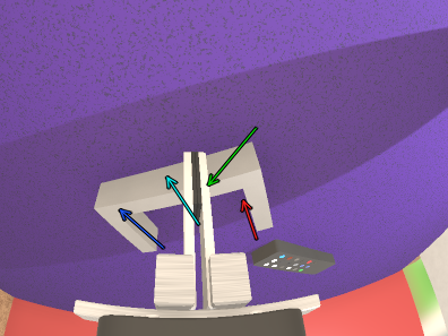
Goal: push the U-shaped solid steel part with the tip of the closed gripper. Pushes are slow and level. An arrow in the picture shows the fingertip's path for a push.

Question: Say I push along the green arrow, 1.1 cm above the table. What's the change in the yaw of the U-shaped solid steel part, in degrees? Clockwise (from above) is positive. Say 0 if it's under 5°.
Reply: 18
